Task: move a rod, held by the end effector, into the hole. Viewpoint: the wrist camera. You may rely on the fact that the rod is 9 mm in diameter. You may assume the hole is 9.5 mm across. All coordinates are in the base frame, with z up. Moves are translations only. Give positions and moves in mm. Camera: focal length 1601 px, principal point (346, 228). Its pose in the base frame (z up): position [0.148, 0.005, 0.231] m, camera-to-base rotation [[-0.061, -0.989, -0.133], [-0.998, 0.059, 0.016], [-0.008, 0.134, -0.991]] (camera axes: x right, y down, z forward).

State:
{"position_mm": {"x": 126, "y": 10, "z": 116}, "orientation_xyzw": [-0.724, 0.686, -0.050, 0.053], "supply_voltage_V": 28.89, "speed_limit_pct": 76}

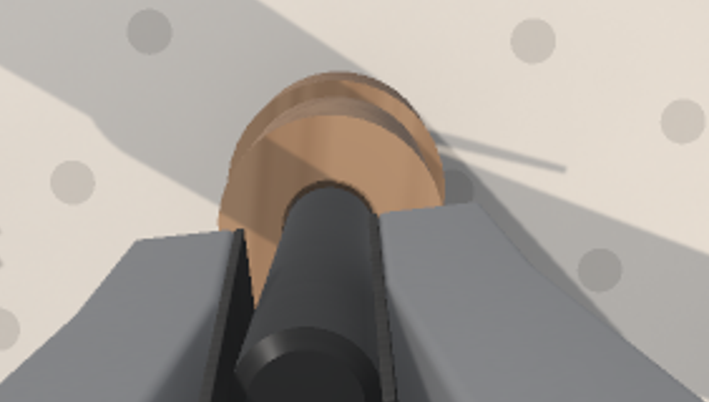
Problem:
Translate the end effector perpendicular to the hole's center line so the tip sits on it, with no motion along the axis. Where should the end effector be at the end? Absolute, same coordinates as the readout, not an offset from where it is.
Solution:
{"x": 126, "y": 10, "z": 116}
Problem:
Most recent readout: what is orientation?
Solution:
[-0.724, 0.686, -0.050, 0.053]
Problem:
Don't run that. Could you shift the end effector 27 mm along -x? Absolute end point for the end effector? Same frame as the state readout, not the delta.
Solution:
{"x": 99, "y": 10, "z": 116}
